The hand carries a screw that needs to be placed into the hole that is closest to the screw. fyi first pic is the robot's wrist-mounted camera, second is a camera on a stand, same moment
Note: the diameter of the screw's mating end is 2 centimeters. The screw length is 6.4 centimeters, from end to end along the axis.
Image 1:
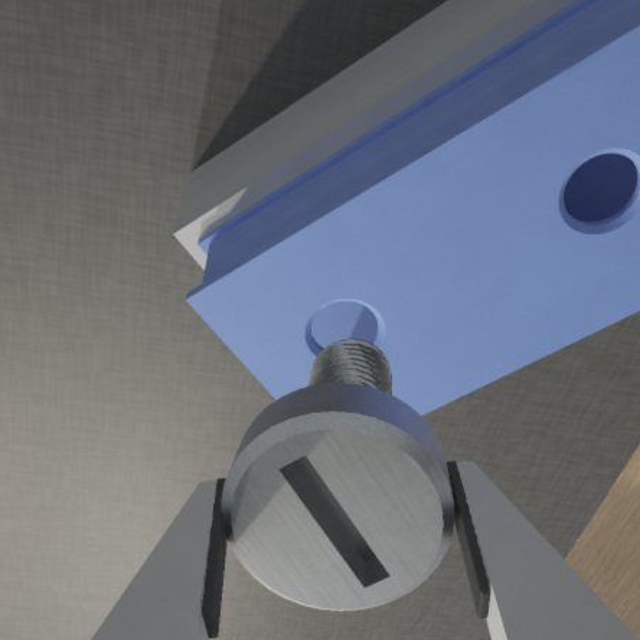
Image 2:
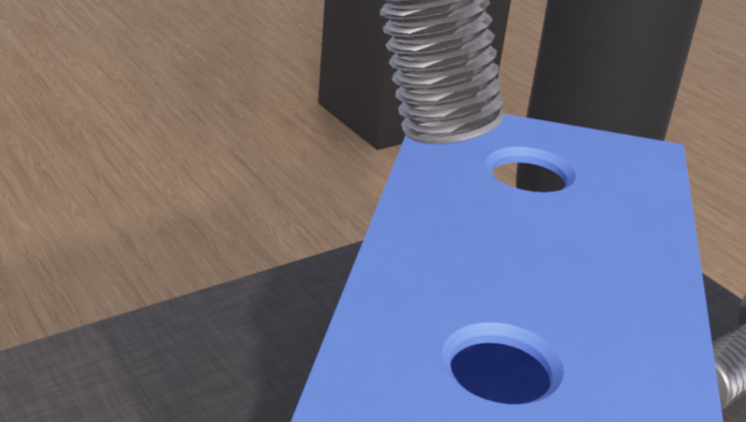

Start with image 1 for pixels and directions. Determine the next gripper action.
Swing the screw's rear end 5° right and 17° away from the camera, pivoting on its tip. Move the screw 20 mm away from the camera. Then slide it straight in.
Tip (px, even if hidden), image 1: [351, 375]
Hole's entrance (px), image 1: [345, 333]
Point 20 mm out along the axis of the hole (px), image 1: [349, 372]
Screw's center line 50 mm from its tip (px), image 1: [340, 480]
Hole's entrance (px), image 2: [502, 361]
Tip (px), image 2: [454, 125]
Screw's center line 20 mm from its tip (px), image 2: [437, 23]
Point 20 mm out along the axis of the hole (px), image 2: [518, 283]
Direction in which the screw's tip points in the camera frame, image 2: [0.19, 0.88, 0.43]
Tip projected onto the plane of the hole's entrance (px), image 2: [425, 317]
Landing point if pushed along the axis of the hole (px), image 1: [340, 277]
